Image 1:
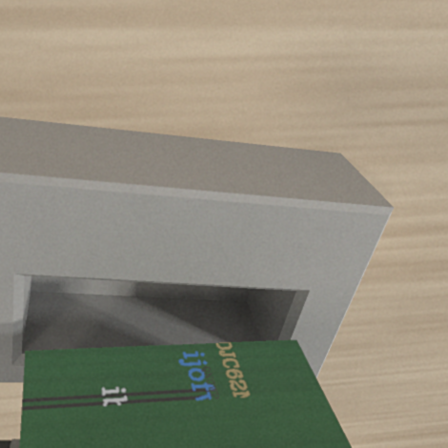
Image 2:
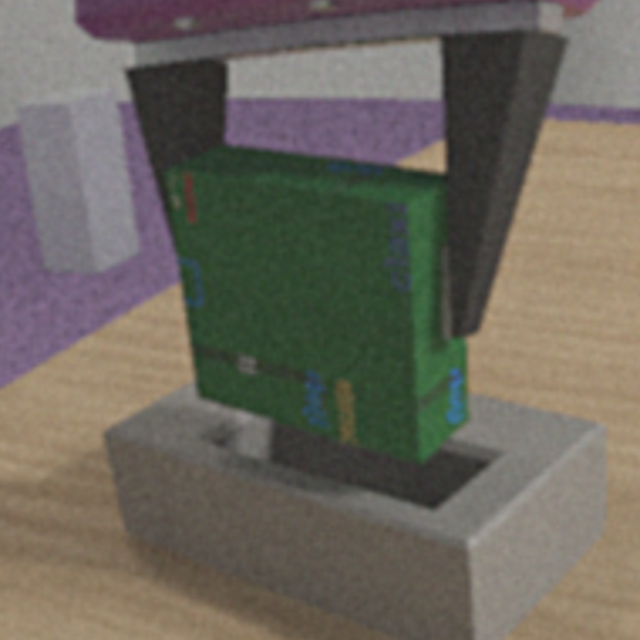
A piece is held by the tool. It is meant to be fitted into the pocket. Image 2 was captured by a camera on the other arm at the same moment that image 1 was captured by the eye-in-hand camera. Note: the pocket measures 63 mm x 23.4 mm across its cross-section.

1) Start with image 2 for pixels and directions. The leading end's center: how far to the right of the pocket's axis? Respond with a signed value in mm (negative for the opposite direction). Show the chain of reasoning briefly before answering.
Leading end at [328, 409], pocket at [344, 445]
Gap along the axis ≈ 10.5 mm
Pushed straight in, it lands at [333, 452]
Its miss has a component of 11.9 px left
Scale that way ≈ 4.54 px/mm
Offset = 11.9 / 4.54 = 2.6 mm
Answer: -2.6

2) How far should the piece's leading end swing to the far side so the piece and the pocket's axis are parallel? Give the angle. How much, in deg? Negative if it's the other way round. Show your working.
If it were straight, the piece would be seen about 64° from end-on
It's seen about 61° from end-on
Its rear end leans 64 - 61 = 3° to the near side, so its leading end points to the far side
Answer: -3

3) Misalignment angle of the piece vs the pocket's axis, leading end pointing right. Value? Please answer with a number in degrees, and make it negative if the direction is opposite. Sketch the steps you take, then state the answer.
Leading end at [328, 409]
50 mm back along its center line: [308, 186]
If it were straight, that would be at [303, 183]
The difference has a component of 5.0 px right
At about 5.1 px/mm, that's 5.0 / 5.1 = 1.0 mm
Its rear end leans asin(1.0 / 50) = 1° that way, so its leading end points left
Answer: -1

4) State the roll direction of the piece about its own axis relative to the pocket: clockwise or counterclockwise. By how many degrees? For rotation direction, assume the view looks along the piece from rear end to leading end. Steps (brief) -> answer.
Across its leading end, its midline runs from [225, 381] to [445, 442]
Matched to the pocket, that would run from [229, 378] to [442, 445]
So it's rolled about 3° counterclockwise
Answer: counterclockwise, 3 deg

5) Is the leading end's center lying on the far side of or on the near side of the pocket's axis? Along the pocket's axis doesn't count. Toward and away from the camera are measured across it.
near side

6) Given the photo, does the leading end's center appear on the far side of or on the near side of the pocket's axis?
near side

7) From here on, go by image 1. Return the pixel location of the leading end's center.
[162, 374]

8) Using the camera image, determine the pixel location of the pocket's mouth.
[159, 328]

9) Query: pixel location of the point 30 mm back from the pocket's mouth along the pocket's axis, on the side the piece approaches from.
[178, 441]

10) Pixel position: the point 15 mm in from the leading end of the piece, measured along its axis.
[175, 434]

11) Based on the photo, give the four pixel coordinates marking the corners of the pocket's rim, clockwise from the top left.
[23, 281], [299, 296], [272, 366], [20, 359]

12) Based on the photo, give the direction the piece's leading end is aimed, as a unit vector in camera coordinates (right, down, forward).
[-0.16, -0.55, 0.82]

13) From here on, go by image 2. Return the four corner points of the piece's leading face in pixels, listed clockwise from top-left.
[197, 399], [251, 363], [469, 421], [420, 465]

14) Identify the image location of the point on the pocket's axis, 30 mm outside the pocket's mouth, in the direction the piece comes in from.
[330, 319]

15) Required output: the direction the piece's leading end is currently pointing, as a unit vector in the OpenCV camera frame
[0.01, 0.84, 0.54]

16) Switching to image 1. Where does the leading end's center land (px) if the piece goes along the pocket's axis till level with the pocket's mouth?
[157, 340]
